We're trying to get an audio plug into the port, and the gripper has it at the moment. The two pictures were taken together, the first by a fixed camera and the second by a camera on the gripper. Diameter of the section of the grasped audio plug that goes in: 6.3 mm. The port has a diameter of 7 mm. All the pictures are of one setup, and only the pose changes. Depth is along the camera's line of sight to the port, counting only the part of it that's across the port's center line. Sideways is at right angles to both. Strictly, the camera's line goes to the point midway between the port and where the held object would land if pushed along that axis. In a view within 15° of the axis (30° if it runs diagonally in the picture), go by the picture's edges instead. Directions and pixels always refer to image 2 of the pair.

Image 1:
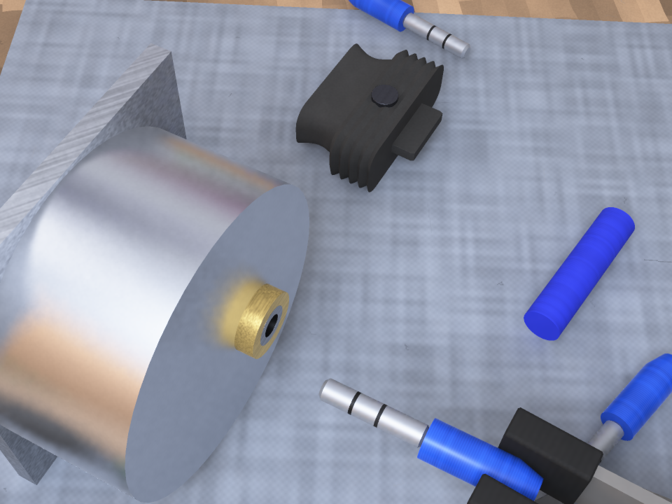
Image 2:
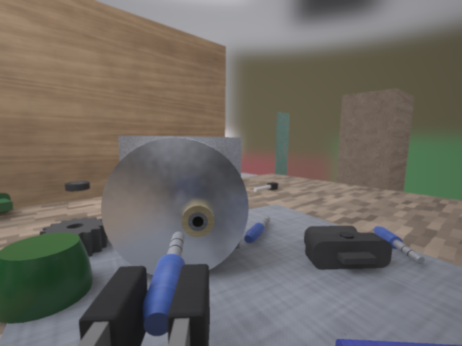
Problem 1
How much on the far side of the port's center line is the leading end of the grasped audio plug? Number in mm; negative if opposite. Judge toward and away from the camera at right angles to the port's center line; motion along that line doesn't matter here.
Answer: 2.0
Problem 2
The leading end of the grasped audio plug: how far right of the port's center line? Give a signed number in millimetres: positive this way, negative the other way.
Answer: -9.5
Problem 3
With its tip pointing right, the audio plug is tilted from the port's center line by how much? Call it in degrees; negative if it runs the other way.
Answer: 0
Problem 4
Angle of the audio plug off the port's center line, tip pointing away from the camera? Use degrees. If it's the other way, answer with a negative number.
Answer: 0
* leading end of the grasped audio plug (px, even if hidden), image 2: (178, 236)

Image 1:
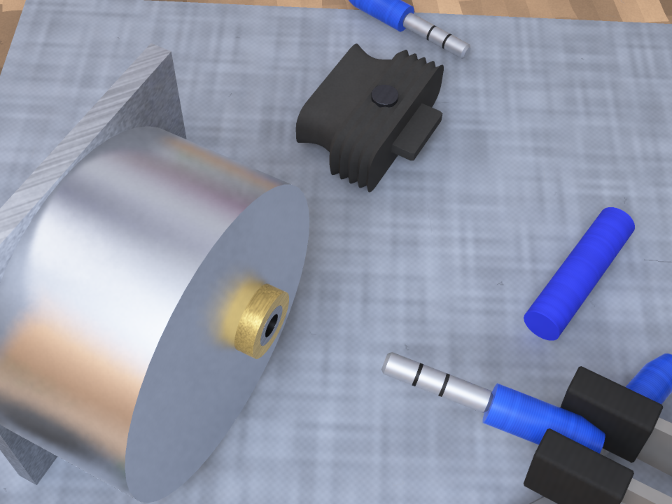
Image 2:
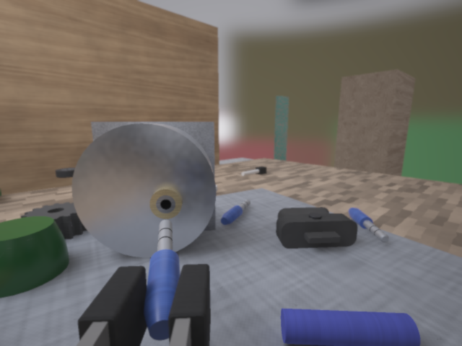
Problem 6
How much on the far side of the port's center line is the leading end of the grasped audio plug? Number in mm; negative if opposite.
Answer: -1.9
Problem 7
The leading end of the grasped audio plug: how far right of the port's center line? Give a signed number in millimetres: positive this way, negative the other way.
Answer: 4.2
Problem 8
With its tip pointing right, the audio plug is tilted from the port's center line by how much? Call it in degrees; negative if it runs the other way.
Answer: -9
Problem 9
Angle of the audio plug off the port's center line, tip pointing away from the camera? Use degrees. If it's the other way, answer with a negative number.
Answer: -2
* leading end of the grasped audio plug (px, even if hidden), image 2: (165, 224)
